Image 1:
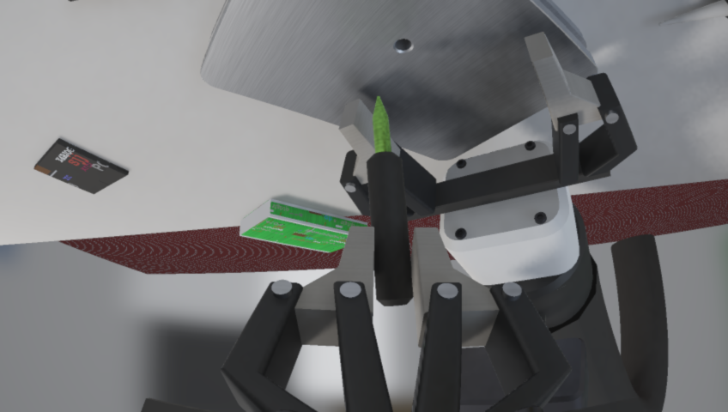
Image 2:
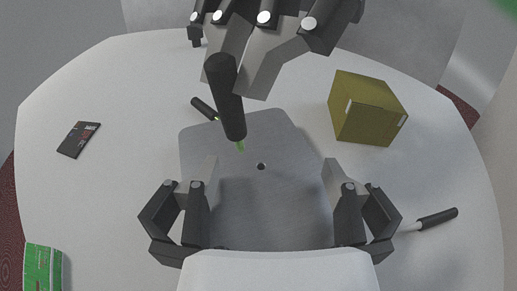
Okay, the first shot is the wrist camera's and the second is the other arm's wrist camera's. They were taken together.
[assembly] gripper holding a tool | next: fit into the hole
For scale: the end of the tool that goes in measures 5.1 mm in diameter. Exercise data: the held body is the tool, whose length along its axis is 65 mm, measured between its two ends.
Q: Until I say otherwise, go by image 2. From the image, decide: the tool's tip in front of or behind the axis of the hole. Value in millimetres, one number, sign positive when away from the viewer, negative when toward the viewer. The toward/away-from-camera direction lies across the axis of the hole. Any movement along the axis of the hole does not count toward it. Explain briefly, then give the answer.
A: Image 2: tip at [241, 153], hole at [261, 166]
Image 1: tip at [378, 96], hole at [403, 45]
Let g be the gap along the axis, d the offset away from image 2's camera, and s the offset to the right in image 2
s ≈ -11.9 mm
In image 2 it looks 6.6 mm out along the axis: 0.57 g + 0.82 d + 0.07 s = 6.6
In image 1 it looks 15.5 mm out along the axis: 0.71 g - 0.62 d - 0.34 s = 15.5
Solving: g = 15.0 mm, d = -1.3 mm
So: -1.3
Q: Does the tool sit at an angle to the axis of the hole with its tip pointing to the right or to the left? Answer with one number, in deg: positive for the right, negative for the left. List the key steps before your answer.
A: Tip at [241, 153]
50 mm back along its center line: [226, 90]
If it were straight, that would be at [237, 77]
The difference has a component of 9.5 px to the left
At about 2.52 px/mm, that's 9.5 / 2.52 = 3.8 mm
Its back end leans asin(3.8 / 50) = 4° that way, so its tip points to the right
So: 4
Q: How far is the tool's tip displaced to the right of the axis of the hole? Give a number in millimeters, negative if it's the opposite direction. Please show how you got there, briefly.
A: Tip at [241, 153], hole at [261, 166]
Gap along the axis ≈ 15.1 mm
Pushed straight in, it lands at [243, 167]
Its miss has a component of 18.1 px to the left
Scale that way ≈ 1.51 px/mm
Offset = 18.1 / 1.51 = 12.0 mm
So: -12.0
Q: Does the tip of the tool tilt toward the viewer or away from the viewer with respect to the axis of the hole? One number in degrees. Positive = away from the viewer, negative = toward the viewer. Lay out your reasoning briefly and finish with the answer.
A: If it were straight, the tool would be seen about 39° from end-on
It's seen about 29° from end-on
Its back end leans 39 - 29 = 10° toward the viewer, so its tip points away from the viewer
So: 10
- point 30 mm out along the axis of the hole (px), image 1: [411, 119]
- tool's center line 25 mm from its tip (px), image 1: [384, 170]
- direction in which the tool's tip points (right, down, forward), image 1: [-0.07, -0.98, 0.19]
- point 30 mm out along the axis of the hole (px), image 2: [262, 134]
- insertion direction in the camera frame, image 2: [-0.02, 0.65, 0.76]
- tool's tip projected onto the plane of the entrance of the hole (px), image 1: [376, 62]
